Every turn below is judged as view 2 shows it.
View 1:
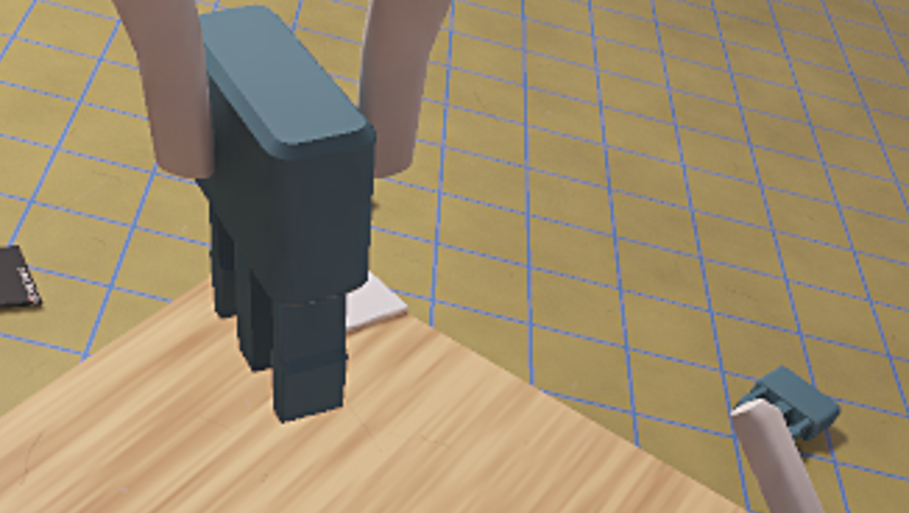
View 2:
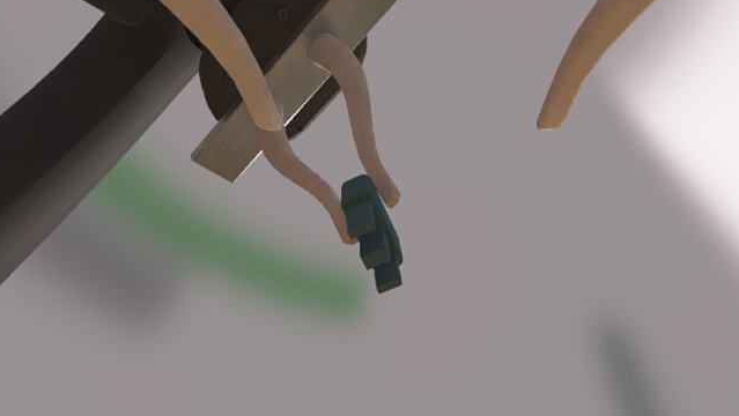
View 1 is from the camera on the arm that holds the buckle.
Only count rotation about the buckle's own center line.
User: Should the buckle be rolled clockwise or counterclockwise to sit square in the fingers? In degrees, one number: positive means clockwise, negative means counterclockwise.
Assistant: -21.9
